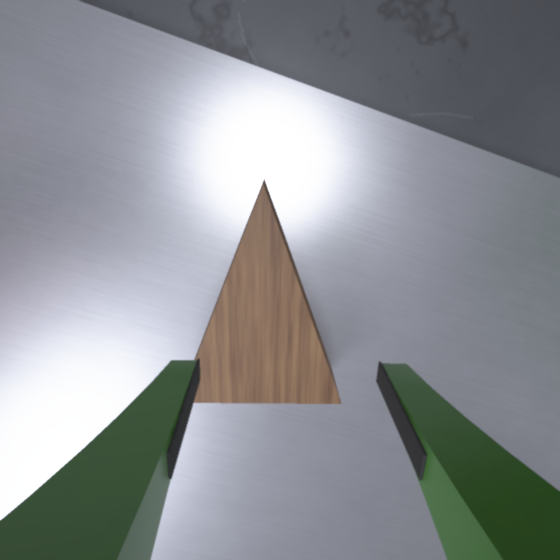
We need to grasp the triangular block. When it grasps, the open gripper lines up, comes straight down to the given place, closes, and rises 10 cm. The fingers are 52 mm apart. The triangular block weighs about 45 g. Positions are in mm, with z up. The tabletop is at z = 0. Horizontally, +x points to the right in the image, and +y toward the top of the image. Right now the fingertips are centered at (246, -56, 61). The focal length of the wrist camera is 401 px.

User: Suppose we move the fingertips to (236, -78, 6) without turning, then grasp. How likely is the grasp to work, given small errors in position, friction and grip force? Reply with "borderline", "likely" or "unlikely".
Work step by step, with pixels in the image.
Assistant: Open fingertips: (201, 345) and (320, 347)
Their height above the table: 6 mm
Way in: a finger hits the triangular block at (328, 366).
Answer: unlikely
